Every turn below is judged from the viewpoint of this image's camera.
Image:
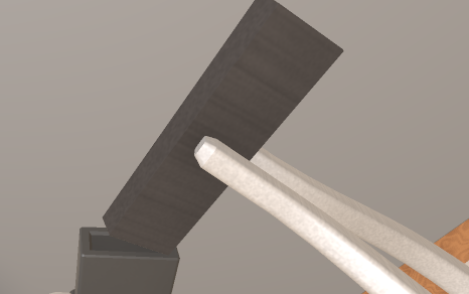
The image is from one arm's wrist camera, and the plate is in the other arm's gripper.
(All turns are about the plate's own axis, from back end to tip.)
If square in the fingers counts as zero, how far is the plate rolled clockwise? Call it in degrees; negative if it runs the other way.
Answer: -29

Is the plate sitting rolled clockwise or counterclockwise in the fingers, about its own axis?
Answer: Counterclockwise
